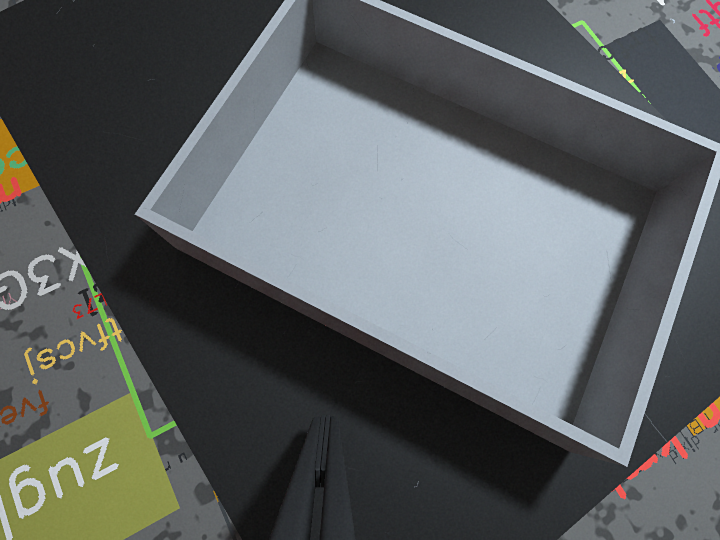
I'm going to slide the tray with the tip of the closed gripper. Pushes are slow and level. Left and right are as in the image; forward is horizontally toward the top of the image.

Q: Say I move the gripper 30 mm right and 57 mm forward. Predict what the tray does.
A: It slides along with almost no turn.

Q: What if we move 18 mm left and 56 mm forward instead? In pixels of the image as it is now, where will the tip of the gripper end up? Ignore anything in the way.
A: (285, 278)

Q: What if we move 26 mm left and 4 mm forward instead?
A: (258, 413)
